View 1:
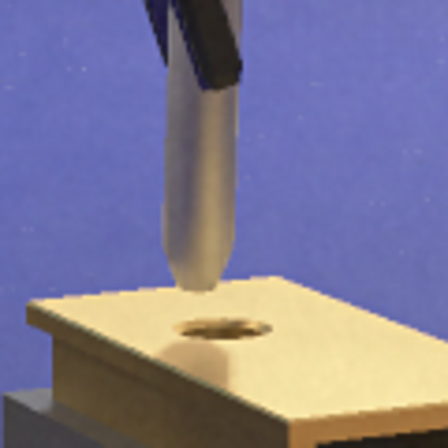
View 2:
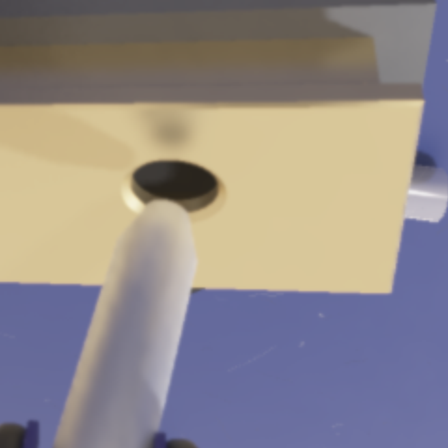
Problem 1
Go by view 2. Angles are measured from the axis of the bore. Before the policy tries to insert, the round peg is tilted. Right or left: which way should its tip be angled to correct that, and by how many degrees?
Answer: Left, 8 degrees
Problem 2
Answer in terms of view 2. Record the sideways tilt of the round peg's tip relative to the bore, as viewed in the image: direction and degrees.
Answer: Right, 8°
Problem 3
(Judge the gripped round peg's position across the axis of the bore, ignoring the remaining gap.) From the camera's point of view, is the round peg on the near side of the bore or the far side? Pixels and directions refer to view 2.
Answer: The near side.
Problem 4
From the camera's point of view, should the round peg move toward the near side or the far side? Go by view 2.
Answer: Toward the far side.
